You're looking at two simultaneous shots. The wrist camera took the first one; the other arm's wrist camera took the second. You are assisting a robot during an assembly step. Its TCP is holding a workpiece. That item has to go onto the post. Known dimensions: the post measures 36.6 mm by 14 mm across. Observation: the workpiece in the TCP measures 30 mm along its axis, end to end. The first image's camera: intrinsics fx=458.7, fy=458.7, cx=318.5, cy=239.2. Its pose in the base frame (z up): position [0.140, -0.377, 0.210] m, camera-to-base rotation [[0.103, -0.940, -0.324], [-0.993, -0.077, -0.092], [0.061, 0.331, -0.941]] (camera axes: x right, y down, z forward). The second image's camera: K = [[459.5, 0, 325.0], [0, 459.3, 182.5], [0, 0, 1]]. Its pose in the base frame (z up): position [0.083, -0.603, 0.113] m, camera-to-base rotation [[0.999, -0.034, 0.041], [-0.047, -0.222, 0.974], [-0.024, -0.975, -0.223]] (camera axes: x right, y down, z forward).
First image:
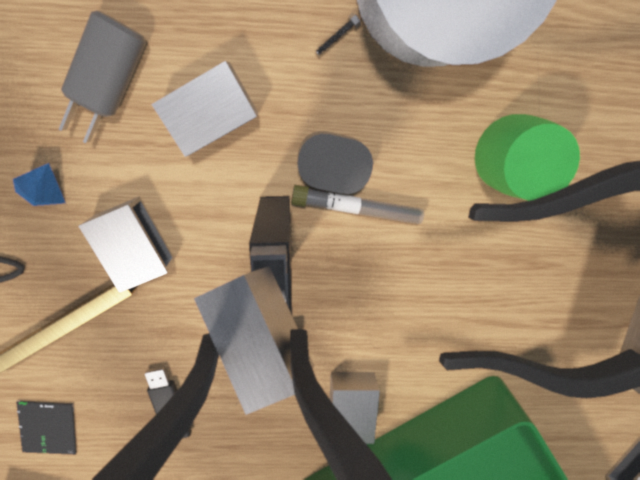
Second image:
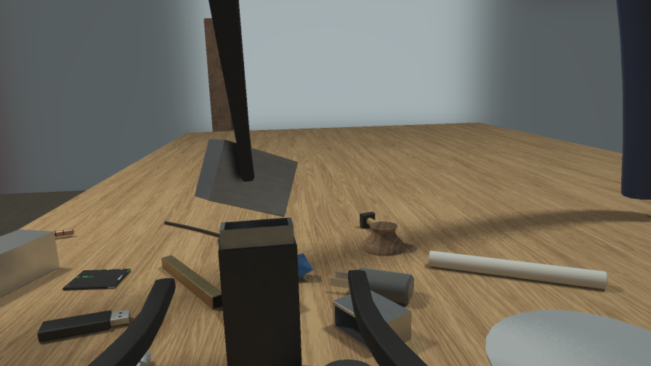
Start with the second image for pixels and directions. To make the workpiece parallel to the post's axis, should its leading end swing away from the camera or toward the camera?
Away
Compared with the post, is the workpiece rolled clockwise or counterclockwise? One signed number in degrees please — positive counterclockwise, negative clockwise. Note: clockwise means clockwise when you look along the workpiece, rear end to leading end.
25.5
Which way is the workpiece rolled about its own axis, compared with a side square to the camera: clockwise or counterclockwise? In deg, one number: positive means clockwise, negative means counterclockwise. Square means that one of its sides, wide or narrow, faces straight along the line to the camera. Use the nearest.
-26.4
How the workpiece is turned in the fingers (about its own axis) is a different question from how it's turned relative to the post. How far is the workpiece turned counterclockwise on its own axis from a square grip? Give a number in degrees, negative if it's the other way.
23.4
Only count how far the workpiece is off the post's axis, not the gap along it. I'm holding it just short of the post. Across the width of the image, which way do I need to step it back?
To the right.
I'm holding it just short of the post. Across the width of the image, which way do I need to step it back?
To the right.
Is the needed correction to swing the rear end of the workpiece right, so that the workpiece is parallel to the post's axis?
No
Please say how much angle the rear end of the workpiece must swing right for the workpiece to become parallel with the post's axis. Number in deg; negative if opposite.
-17.5
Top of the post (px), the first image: (270, 296)
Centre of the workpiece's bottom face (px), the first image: (270, 325)
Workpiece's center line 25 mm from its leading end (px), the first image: (249, 341)
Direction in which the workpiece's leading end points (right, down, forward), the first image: [0.18, -0.04, 0.98]
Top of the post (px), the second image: (256, 223)
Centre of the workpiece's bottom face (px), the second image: (240, 206)
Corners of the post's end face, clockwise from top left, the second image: (220, 222), (290, 217), (293, 225), (219, 230)
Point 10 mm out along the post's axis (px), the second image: (255, 204)
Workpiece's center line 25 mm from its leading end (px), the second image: (252, 159)
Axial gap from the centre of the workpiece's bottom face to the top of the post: 0.0095 m
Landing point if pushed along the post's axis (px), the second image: (241, 224)
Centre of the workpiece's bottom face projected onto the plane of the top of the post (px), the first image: (271, 313)
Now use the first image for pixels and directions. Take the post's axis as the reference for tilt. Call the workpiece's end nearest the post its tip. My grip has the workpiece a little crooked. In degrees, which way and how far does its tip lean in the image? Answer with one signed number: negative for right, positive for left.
-15.4°
